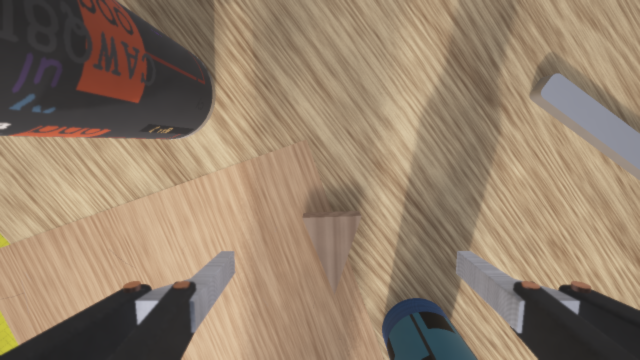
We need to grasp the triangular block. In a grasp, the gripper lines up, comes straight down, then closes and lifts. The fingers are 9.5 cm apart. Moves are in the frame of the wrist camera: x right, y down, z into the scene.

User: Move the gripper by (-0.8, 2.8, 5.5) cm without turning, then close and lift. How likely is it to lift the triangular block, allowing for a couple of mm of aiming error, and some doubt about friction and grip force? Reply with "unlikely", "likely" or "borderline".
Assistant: likely

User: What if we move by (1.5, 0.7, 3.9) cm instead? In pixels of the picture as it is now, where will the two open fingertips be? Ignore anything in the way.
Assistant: (281, 255) and (449, 255)

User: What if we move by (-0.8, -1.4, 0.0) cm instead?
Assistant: (215, 228) and (436, 228)

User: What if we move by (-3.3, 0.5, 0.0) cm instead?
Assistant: (157, 272) and (379, 272)
